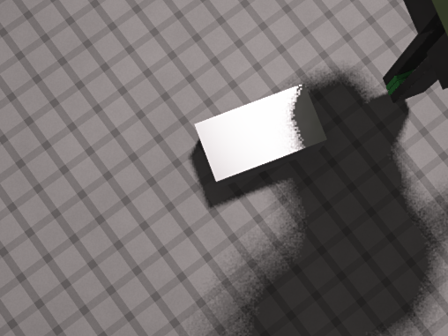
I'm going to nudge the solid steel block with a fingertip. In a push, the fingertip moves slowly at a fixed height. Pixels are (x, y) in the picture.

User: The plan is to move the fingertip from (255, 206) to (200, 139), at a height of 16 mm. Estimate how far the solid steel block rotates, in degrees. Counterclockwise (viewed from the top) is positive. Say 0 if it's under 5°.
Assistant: -46

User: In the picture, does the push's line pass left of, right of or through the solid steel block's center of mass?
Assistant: Left of it

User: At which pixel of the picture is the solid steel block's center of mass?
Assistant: (260, 137)

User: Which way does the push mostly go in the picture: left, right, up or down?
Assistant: up
